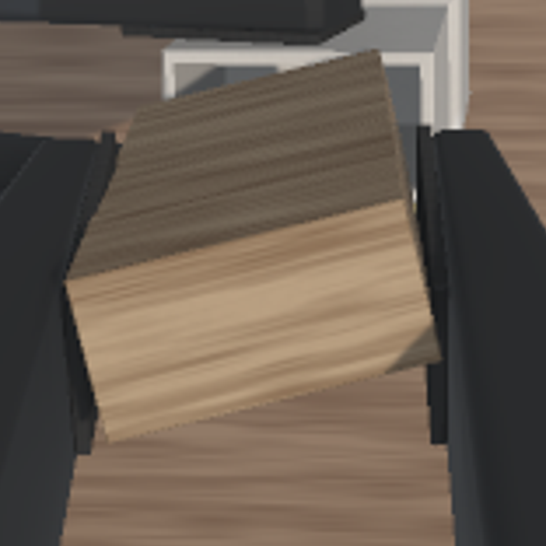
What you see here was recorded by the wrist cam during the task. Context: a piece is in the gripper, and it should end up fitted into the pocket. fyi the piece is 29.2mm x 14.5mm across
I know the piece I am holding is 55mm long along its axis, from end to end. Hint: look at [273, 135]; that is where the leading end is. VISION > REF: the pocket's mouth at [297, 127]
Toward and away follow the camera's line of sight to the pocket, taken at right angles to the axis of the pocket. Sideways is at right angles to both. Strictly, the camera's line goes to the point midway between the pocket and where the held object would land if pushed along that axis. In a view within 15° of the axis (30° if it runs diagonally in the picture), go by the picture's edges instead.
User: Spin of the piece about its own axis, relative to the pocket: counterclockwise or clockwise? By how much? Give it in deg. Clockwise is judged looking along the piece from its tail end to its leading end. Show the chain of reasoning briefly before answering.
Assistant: Across its leading end, its midline runs from [153, 164] to [393, 106]
Matched to the pocket, that would run from [150, 138] to [396, 132]
So it's rolled about 12° counterclockwise
Answer: Counterclockwise, 12°

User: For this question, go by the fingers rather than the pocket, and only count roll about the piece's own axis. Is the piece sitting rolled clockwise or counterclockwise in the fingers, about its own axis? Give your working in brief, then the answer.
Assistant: Across its leading end, its midline runs from [153, 164] to [393, 106]
Square in the fingers, that would run from [150, 138] to [396, 132]
So it's rolled about 13° counterclockwise
Answer: Counterclockwise

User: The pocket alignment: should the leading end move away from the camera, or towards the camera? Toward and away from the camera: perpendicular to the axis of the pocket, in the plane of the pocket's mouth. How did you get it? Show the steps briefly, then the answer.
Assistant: Leading end at [273, 135], pocket at [297, 127]
Gap along the axis ≈ 2.6 mm
Pushed straight in, it lands at [277, 129]
Its miss has a component of 12.9 px away from the camera
Scale that way ≈ 8.13 px/mm
Offset = 12.9 / 8.13 = 1.6 mm
Answer: Towards

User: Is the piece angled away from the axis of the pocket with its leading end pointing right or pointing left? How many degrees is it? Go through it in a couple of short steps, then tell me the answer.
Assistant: Leading end at [273, 135]
50 mm back along its center line: [257, 299]
If it were straight, that would be at [179, 283]
The difference has a component of 74.9 px right
At about 11.47 px/mm, that's 74.9 / 11.47 = 6.5 mm
Its tail end leans asin(6.5 / 50) = 7° that way, so its leading end points left
Answer: Left, 7°

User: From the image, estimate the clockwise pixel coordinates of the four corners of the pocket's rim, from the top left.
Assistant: [173, 63], [420, 65], [422, 191], [176, 188]

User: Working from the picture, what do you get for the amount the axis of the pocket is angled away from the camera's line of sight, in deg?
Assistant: 17°
